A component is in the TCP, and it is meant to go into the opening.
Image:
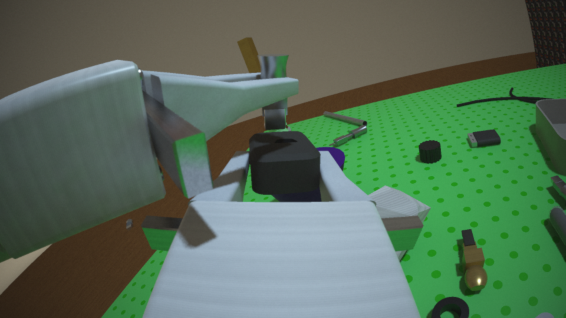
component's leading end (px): (274, 127)
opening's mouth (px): (285, 140)
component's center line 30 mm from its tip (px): (273, 59)
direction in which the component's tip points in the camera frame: [0.01, 0.88, 0.48]
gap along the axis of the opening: 6 mm
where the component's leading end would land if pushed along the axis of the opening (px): (275, 141)
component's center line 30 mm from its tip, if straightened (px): (273, 59)
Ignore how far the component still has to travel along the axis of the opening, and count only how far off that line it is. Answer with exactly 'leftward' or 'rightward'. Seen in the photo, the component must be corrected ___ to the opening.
rightward
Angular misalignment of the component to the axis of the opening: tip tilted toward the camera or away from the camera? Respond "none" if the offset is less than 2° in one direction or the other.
away
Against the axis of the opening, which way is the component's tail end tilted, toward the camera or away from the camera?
toward
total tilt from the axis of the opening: 8°
